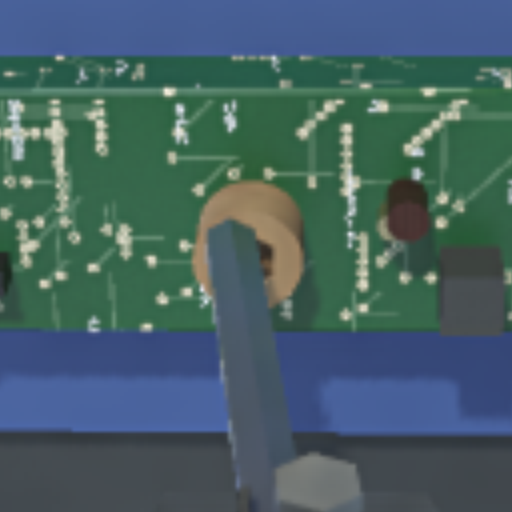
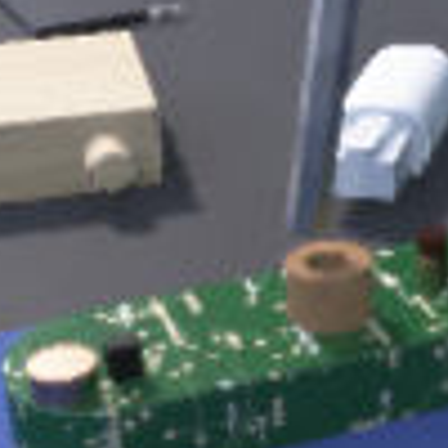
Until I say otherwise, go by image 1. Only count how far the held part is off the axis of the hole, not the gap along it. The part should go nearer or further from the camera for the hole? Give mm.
Further, 3.4 mm.
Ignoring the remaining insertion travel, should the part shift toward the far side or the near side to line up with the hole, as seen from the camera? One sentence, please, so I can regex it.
It should shift toward the far side.
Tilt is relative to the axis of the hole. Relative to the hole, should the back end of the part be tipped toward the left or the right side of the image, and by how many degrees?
Toward the left side, 9 degrees
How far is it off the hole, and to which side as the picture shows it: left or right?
2.0 mm to the left
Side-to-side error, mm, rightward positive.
-2.0 mm
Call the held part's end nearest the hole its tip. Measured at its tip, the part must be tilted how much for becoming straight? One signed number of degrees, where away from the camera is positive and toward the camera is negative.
+5°
